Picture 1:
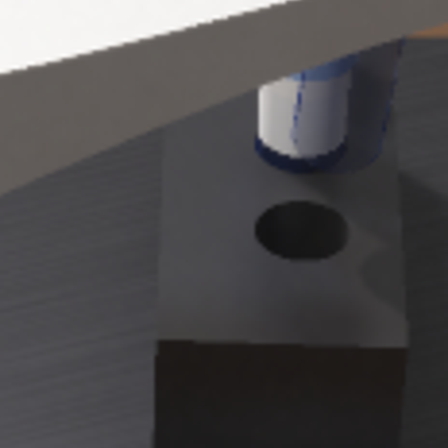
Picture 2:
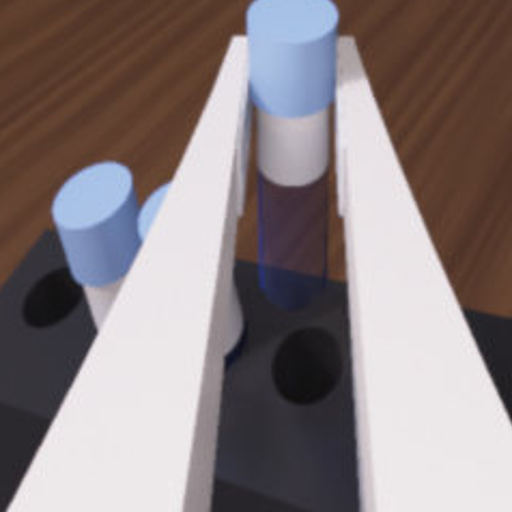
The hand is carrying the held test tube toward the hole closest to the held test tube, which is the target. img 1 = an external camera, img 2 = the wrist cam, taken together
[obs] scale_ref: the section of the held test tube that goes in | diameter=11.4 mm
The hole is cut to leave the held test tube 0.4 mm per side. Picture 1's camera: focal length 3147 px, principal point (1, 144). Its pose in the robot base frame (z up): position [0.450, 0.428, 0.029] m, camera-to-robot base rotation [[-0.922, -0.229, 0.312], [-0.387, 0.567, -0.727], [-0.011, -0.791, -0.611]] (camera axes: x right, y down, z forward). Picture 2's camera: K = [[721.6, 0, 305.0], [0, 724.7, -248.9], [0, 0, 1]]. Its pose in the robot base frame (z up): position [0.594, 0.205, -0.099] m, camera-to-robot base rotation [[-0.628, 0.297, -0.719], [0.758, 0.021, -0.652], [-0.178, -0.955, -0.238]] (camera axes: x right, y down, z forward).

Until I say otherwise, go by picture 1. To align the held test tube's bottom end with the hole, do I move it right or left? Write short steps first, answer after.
Tip at (336, 143), hole at (302, 230)
Gap along the axis ≈ 13.2 mm
Pushed straight in, it lands at (330, 225)
Its miss has a component of 28.1 px right
Scale that way ≈ 7.9 px/mm
Offset = 28.1 / 7.9 = 3.6 mm
=> left
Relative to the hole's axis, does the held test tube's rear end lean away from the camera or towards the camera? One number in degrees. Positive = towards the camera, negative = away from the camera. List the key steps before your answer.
If it were straight, the held test tube would be seen about 52° from end-on
It's seen about 43° from end-on
Its rear end leans 52 - 43 = 9° towards the camera, so its tip points away from the camera
=> +9
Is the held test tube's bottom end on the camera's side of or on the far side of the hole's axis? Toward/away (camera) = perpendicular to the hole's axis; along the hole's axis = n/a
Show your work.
Picture 1: tip at (336, 143), hole at (302, 230)
Picture 2: tip at (293, 279), hole at (307, 364)
Let g be the gap along the axis, d the offset away from picture 1's camera, and s the offset to the right in picture 1
s ≈ 3.6 mm
In picture 1 it looks 11.2 mm out along the axis: 0.78 g + 0.63 d = 11.2
In picture 2 it looks 1.0 mm across the axis (right is positive): -0.79 d + 0.61 s = 1.0
Solving: g = 13.1 mm, d = 1.5 mm
=> far side
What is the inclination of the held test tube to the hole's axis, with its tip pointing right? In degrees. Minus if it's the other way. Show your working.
Tip at (336, 143)
10 mm back along its center line: (346, 87)
If it were straight, that would be at (340, 78)
The difference has a component of 6.4 px right
At about 8.2 px/mm, that's 6.4 / 8.2 = 0.8 mm
Its rear end leans asin(0.8 / 10) = 5° that way, so its tip points left
=> -5
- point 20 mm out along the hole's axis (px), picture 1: (309, 105)
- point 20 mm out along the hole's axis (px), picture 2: (285, 269)
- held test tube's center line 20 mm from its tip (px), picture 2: (293, 179)
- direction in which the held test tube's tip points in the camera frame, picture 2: [0.00, 0.97, 0.24]
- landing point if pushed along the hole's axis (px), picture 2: (307, 340)
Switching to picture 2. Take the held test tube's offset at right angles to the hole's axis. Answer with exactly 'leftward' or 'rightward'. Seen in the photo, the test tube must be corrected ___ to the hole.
leftward
